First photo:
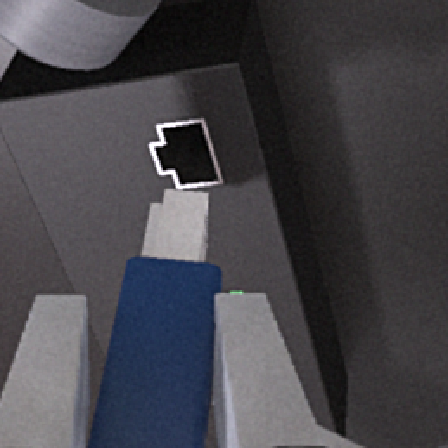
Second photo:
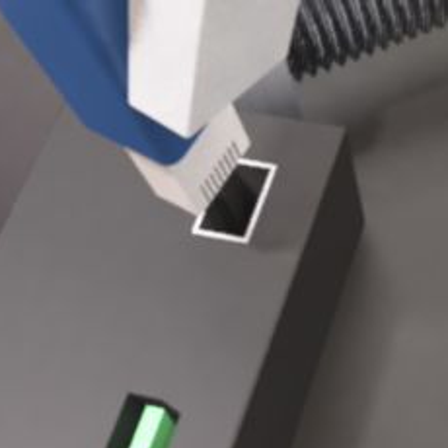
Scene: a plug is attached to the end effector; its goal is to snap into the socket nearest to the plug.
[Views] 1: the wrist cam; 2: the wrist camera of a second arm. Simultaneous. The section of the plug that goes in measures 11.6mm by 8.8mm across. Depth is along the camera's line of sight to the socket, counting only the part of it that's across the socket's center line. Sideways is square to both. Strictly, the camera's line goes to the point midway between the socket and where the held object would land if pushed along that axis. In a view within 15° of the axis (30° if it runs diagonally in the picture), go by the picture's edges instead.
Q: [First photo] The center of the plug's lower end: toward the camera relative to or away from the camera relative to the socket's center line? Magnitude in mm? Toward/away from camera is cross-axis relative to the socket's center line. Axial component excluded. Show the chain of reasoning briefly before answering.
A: The first photo: tip at (186, 215), socket at (190, 154)
The second photo: tip at (204, 170), socket at (234, 198)
Let g be the gap along the axis, d the offset away from the first photo's camera, and s the offset to the right in the first photo
s ≈ 1.8 mm
In the first photo it looks 9.4 mm out along the axis: 0.61 g + 0.79 d - 0.01 s = 9.4
In the second photo it looks 4.5 mm out along the axis: 0.63 g - 0.35 d - 0.69 s = 4.5
Solving: g = 11.0 mm, d = 3.4 mm
Answer: 3.4 mm away

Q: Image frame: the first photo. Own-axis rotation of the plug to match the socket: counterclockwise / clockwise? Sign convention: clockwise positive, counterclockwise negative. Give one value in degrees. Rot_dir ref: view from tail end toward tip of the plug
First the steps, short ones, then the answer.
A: Across its tip, its midline runs from (159, 213) to (214, 218)
Matched to the socket, that would run from (160, 218) to (213, 212)
So it's rolled about 16° clockwise
Answer: -16

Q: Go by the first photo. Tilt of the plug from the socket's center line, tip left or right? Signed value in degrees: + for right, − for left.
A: -3

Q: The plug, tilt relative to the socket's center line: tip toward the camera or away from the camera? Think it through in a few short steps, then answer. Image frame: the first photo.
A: Tip at (186, 215)
30 mm back along its center line: (160, 375)
If it were straight, that would be at (152, 359)
The difference has a component of 14.4 px away from the camera
At about 4.81 px/mm, that's 14.4 / 4.81 = 3.0 mm
Its tail end leans asin(3.0 / 30) = 6° that way, so its tip points toward the camera
Answer: Toward
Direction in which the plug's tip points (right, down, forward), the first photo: [0.14, -0.72, 0.68]
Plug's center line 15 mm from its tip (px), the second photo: (162, 97)
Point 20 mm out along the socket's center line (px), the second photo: (193, 96)
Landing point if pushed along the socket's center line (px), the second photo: (226, 221)
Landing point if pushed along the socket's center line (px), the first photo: (197, 173)
